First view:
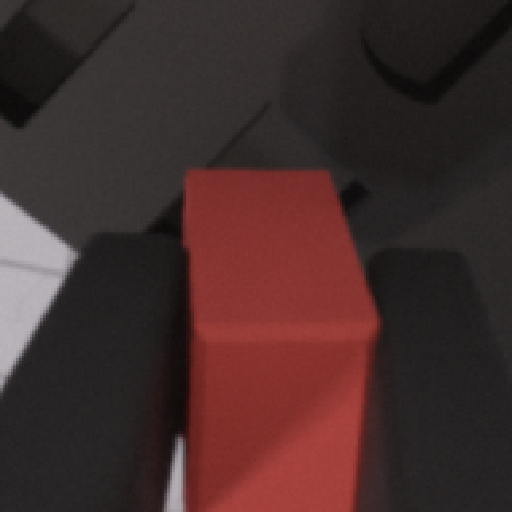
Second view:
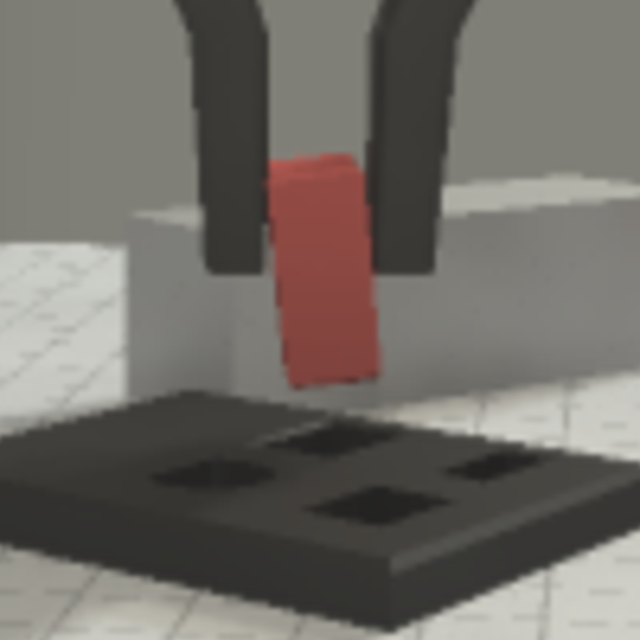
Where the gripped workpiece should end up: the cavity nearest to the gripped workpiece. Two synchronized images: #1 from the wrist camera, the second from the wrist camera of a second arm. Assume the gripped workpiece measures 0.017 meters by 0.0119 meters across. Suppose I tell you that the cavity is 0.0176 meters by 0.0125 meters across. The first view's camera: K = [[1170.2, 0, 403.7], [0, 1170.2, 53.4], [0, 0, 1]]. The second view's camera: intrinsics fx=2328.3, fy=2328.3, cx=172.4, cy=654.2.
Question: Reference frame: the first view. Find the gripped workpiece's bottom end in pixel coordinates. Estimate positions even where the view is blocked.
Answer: (252, 257)

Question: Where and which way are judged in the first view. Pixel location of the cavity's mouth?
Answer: (257, 216)

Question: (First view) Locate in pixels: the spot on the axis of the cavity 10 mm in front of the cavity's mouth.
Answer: (251, 265)

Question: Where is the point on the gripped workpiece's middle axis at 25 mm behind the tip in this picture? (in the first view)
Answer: (278, 427)

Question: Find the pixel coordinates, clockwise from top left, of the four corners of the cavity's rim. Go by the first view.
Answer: (270, 108), (369, 193), (244, 318), (143, 238)

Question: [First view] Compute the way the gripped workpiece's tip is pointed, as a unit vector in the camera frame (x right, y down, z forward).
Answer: [-0.19, -0.29, 0.94]

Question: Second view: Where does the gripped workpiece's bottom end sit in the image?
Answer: (331, 373)

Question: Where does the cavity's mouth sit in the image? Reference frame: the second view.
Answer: (330, 437)

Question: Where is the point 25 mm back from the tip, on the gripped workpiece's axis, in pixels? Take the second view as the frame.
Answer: (312, 178)

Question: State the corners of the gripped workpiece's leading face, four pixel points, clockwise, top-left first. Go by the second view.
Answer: (289, 366), (366, 357), (375, 380), (295, 389)

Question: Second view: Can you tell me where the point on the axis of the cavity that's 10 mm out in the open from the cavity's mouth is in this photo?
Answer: (331, 362)

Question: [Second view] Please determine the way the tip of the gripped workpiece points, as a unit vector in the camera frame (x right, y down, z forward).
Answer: [0.12, 0.94, 0.31]

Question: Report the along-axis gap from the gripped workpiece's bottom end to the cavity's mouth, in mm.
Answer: 8.5 mm

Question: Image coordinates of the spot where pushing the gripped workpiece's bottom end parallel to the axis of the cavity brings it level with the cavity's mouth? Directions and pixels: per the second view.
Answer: (330, 437)

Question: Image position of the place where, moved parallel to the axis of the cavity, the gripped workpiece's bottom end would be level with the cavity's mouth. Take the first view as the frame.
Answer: (257, 216)

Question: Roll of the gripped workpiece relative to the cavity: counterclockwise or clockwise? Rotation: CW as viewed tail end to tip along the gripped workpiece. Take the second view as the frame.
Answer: counterclockwise

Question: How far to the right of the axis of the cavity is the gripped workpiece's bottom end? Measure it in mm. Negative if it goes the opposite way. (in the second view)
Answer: 0.0

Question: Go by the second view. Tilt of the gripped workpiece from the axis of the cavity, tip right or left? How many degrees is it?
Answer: right, 7.0°

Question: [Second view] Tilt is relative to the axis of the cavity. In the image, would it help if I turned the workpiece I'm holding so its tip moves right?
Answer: No
